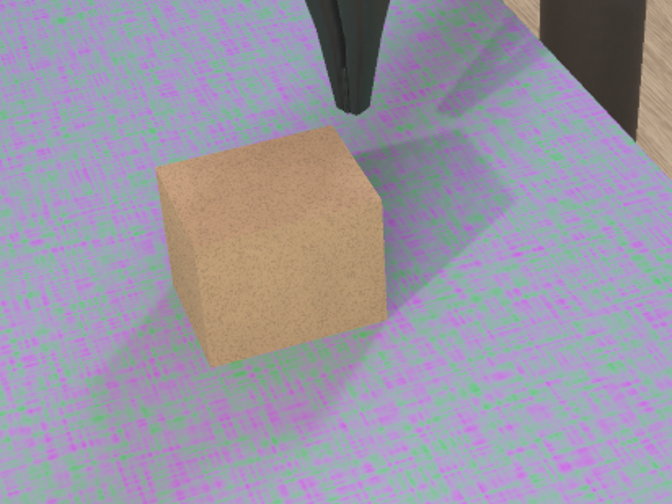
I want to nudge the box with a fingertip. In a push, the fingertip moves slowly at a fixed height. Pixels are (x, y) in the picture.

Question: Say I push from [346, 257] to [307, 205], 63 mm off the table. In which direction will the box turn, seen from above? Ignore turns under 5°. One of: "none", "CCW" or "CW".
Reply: CCW
